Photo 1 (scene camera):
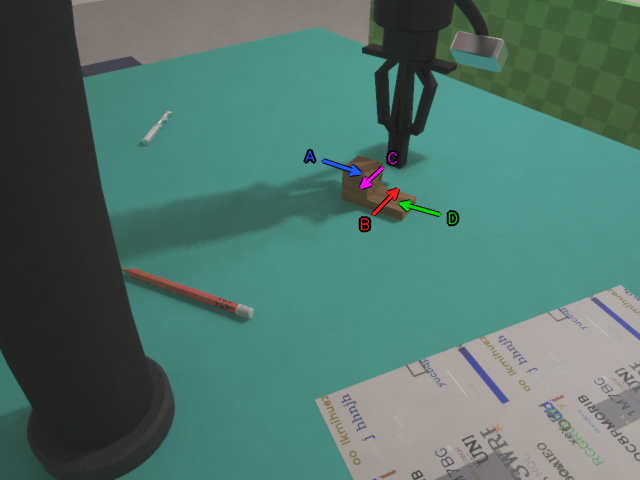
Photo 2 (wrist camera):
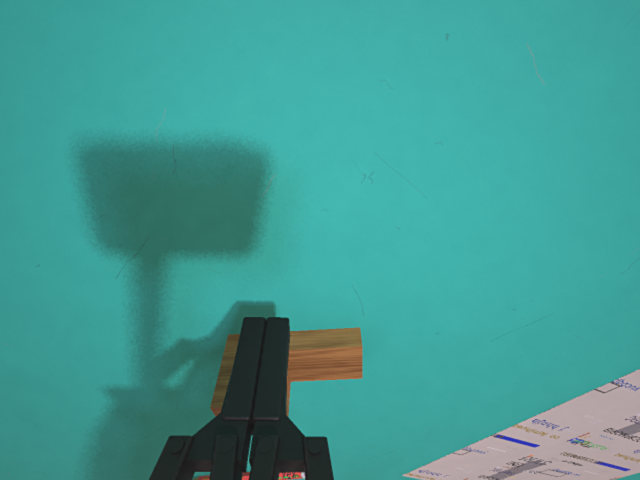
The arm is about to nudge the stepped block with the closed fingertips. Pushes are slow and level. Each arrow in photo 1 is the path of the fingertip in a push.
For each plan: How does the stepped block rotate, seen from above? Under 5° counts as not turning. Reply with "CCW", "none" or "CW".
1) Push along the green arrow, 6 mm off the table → none
